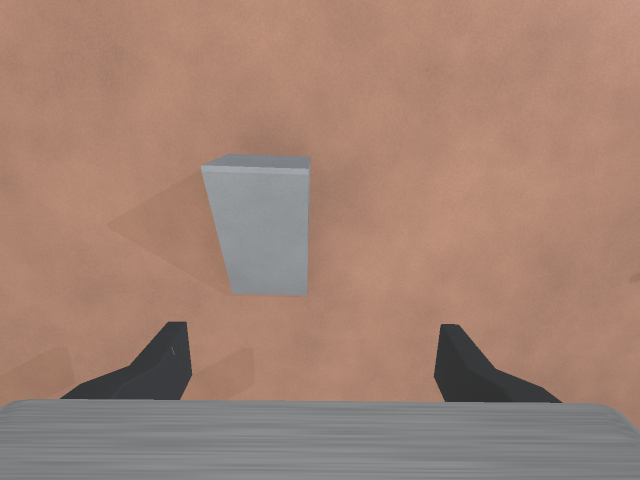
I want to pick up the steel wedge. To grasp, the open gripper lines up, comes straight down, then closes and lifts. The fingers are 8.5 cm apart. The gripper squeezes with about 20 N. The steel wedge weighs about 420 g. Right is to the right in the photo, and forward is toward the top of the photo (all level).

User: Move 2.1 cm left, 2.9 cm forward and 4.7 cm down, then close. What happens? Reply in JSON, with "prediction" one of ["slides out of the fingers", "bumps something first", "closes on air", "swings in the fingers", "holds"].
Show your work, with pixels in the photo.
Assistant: Open fingertips: (169, 227) and (364, 230)
Their height above the table: 1.1 cm
Way in: clear.
The fingers overlap it by 1.9 cm from their tips.
Width at the pads: 3.6 cm
Once gripped, the pads press on it head-on.
Weight: about 420 g
Center of mass: (265, 215), 0.6 cm horizontally from the middle of where it's gripped
The pads can hold that.
Answer: {"prediction": "holds"}
